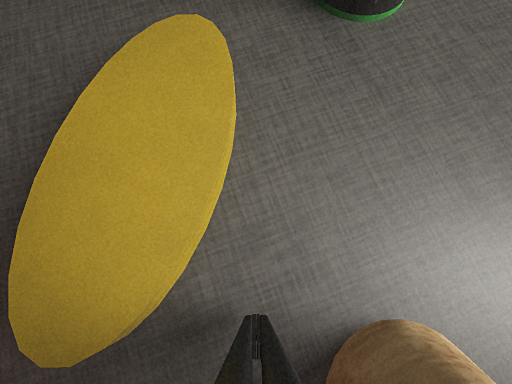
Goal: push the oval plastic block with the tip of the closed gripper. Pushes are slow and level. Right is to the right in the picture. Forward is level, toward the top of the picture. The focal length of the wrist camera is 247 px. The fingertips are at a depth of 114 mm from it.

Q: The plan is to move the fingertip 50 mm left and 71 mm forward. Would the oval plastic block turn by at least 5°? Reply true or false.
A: false
